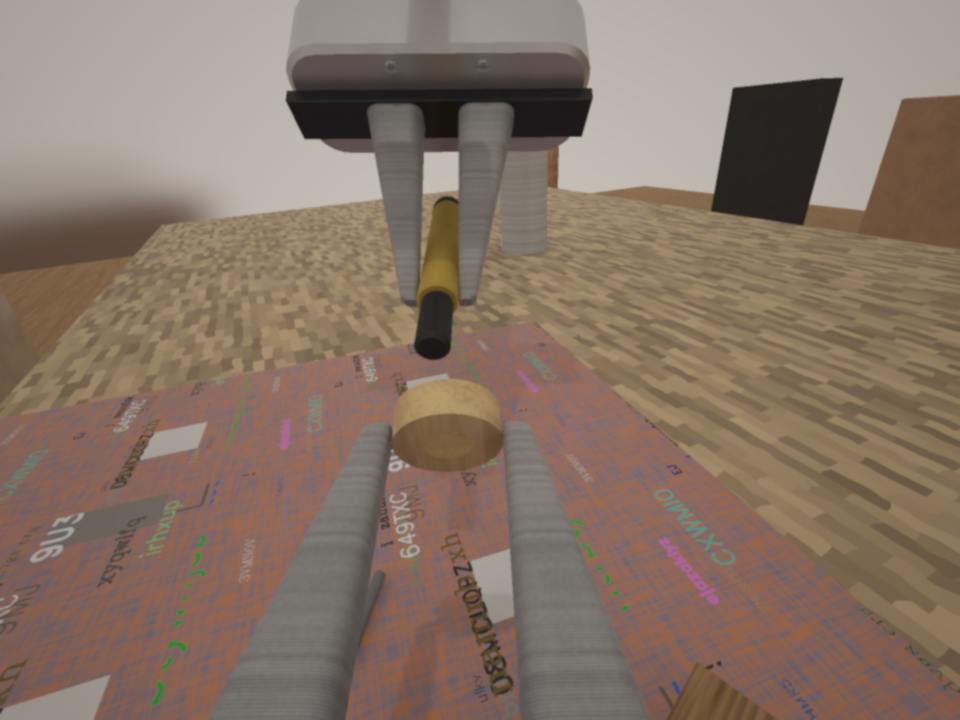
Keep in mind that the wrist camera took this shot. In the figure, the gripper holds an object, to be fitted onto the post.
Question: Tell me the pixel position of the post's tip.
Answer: [432, 348]

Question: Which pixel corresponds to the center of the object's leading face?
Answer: [447, 411]

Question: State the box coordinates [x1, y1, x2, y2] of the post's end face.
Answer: [418, 337, 446, 359]

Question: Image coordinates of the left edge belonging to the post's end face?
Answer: [418, 347]

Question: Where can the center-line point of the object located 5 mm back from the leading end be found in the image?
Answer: [447, 428]

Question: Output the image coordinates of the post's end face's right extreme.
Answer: [446, 350]

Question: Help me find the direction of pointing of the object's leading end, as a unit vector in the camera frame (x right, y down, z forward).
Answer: [-0.06, -0.75, 0.66]

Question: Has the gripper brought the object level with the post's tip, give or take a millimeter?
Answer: No

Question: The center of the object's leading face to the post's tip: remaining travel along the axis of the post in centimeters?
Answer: 2.91 cm

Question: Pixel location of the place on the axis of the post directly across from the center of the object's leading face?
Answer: [423, 419]

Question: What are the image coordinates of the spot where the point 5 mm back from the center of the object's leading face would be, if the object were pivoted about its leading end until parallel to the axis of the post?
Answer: [446, 426]

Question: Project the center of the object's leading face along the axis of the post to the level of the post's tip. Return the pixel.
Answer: [451, 340]

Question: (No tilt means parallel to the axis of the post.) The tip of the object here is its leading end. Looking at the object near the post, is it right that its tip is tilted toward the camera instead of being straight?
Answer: Yes

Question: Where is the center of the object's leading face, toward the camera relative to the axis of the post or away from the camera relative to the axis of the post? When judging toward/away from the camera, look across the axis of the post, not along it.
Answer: Toward

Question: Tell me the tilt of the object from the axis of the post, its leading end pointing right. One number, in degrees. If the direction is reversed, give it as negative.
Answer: -4

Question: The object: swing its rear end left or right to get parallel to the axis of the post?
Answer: Left
